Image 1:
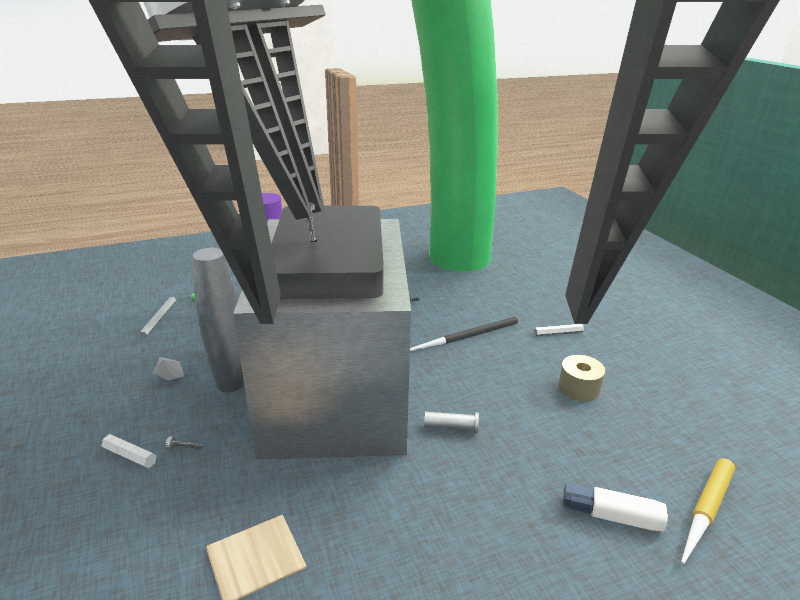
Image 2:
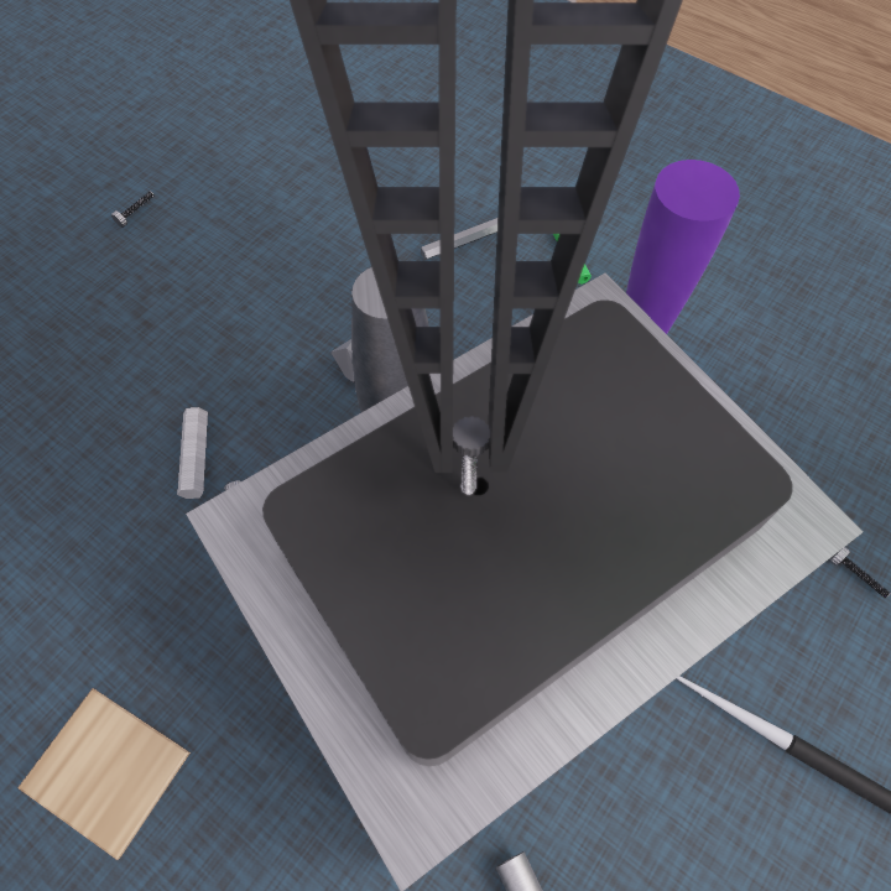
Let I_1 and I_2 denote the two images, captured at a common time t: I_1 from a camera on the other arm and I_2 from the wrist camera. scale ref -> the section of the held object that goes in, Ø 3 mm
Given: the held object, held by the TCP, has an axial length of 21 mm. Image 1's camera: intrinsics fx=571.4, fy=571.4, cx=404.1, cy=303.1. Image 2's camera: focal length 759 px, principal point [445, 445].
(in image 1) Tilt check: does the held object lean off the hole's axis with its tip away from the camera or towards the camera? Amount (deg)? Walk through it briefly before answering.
Tip at [312, 240]
10 mm back along its center line: [310, 223]
If it were straight, that would be at [311, 223]
The difference has a component of 0.4 px away from the camera
At about 0.7 px/mm, that's 0.4 / 0.7 = 0.6 mm
Its top leans asin(0.6 / 10) = 3° that way, so its tip points towards the camera
=> towards, 3°

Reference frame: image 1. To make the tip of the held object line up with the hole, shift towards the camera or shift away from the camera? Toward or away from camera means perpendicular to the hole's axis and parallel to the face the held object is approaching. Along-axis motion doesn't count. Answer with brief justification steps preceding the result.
Image 1: tip at [312, 240], hole at [313, 240]
Image 2: tip at [468, 488], hole at [477, 485]
Let g be the gap along the axis, d the offset away from image 1's camera, and s the offset to the right in image 1
s ≈ -0.4 mm
In image 1 it looks 0.2 mm out along the axis: 0.91 g + 0.41 d = 0.2
In image 2 it looks -1.9 mm across the axis (right is positive): 0.69 d + 0.72 s = -1.9
Solving: g = 1.3 mm, d = -2.3 mm
=> away

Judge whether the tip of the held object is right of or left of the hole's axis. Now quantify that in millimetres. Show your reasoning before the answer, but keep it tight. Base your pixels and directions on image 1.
Tip at [312, 240], hole at [313, 240]
Gap along the axis ≈ 1.3 mm
Pushed straight in, it lands at [313, 242]
Its miss has a component of 0.7 px left
Scale that way ≈ 1.79 px/mm
Offset = 0.7 / 1.79 = 0.4 mm
=> left, 0.4 mm

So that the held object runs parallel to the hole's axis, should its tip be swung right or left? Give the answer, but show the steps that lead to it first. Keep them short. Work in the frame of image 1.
Tip at [312, 240]
10 mm back along its center line: [310, 223]
If it were straight, that would be at [311, 223]
The difference has a component of 1.2 px left
At about 1.82 px/mm, that's 1.2 / 1.82 = 0.7 mm
Its top leans asin(0.7 / 10) = 4° that way, so its tip points right
=> left
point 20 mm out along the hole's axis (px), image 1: [311, 207]
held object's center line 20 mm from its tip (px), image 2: [471, 435]
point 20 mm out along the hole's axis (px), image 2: [482, 440]
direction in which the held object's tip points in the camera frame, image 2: [0.00, 0.53, 0.85]
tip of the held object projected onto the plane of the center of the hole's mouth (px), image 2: [468, 491]

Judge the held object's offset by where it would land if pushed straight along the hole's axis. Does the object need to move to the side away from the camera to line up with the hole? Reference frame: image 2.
Yes
